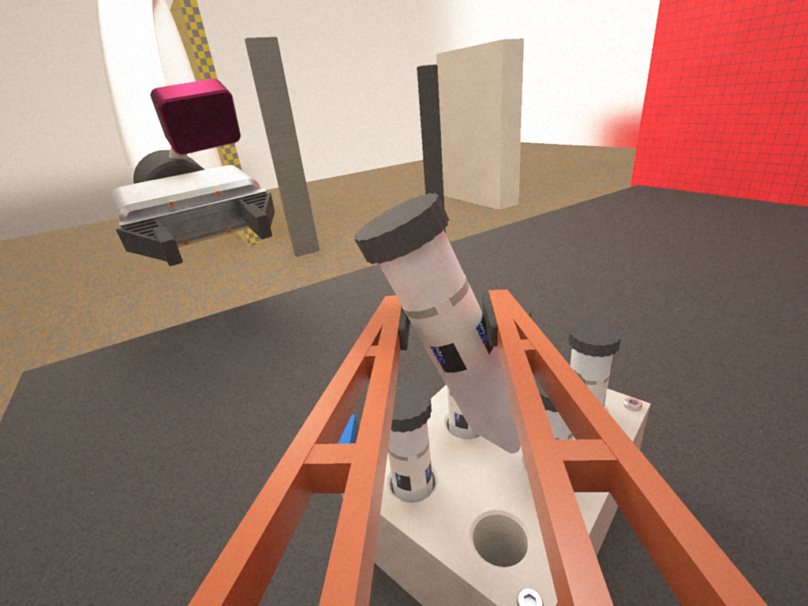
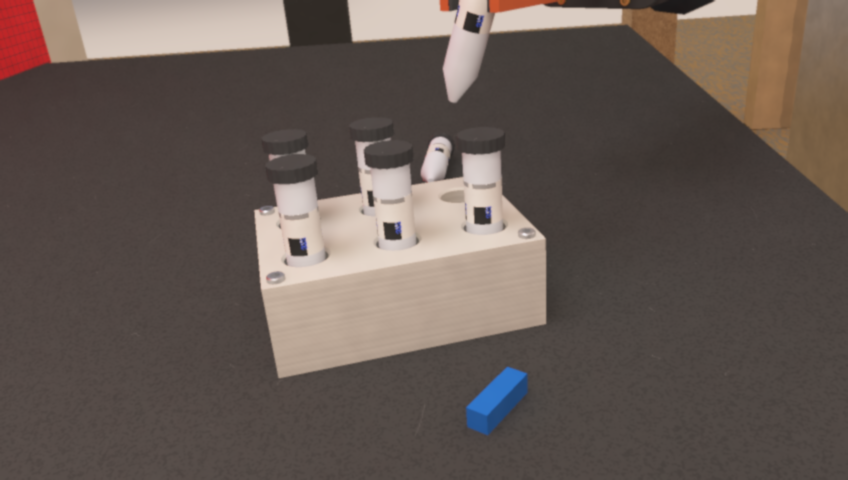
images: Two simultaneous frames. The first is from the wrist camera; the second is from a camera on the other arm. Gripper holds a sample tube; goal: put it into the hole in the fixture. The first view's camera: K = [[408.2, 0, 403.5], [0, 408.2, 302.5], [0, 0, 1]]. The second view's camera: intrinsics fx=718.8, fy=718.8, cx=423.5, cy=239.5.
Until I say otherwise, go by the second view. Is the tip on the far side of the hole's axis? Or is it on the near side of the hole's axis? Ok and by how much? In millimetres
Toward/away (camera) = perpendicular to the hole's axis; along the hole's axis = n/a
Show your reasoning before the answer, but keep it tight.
The second view: tip at (452, 100), hole at (459, 194)
The first view: tip at (513, 447), hole at (500, 537)
Let g be the gap along the axis, d the offset away from the second view's camera, and s the offset to the right in the second view
s ≈ -0.3 mm
In the second view it looks 40.5 mm out along the axis: 0.93 g + 0.37 d = 40.5
In the first view it looks 21.0 mm out along the axis: 0.54 g - 0.57 d - 0.61 s = 21.0
Solving: g = 42.2 mm, d = 3.4 mm
Final answer: Far side, 3.4 mm
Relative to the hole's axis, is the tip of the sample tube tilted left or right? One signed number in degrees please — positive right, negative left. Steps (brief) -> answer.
Tip at (452, 100)
30 mm back along its center line: (470, 34)
If it were straight, that would be at (448, 28)
The difference has a component of 21.2 px right
At about 2.46 px/mm, that's 21.2 / 2.46 = 8.6 mm
Its upper end leans asin(8.6 / 30) = 17° that way, so its tip points left
Final answer: -17
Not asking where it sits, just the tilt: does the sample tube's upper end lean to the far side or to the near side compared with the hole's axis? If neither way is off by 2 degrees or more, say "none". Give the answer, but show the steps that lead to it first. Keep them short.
If it were straight, the sample tube would be seen about 76° from end-on
It's seen about 64° from end-on
Its upper end leans 76 - 64 = 12° to the near side, so its tip points to the far side
Final answer: Near side
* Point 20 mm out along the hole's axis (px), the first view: (500, 495)
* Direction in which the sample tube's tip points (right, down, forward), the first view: [0.44, 0.80, 0.39]
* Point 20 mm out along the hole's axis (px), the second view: (456, 152)
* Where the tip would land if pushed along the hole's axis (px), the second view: (458, 191)
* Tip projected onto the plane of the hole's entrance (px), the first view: (509, 545)
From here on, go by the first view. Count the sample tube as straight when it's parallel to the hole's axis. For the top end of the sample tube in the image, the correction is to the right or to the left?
right
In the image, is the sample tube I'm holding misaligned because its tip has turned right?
Yes
